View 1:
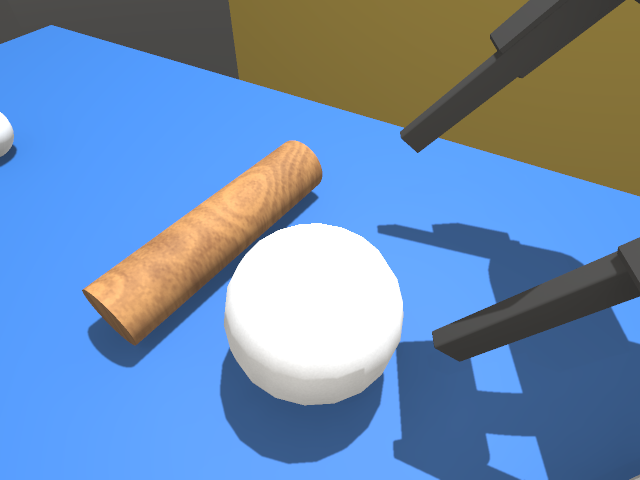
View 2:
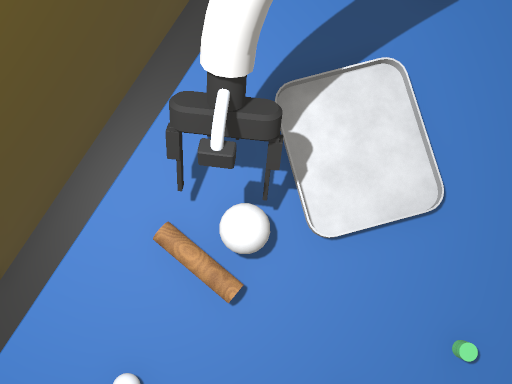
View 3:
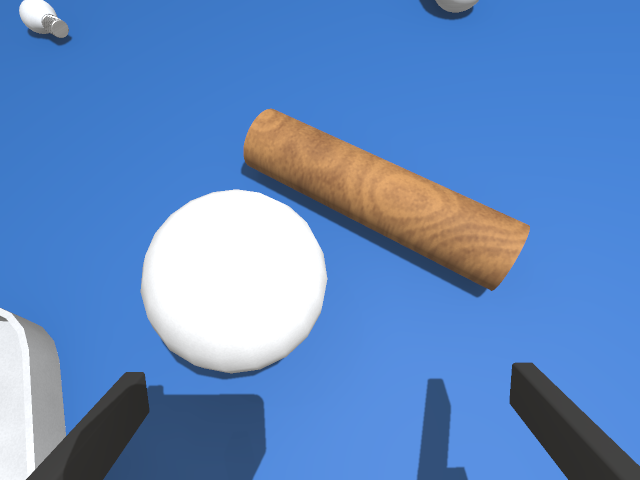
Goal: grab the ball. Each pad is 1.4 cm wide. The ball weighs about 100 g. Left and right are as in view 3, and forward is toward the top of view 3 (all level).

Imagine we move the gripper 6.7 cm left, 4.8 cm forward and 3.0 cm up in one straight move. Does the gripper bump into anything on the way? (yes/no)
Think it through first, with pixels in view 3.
Path of the gripper's tip: (328, 388) to (94, 199)
Height above the table: 5.3 cm to 8.3 cm
Nothing is in the way.
Answer: no

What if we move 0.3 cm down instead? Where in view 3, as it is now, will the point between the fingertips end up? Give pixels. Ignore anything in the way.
(328, 389)

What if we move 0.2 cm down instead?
(328, 389)

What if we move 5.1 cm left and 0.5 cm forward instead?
(159, 370)
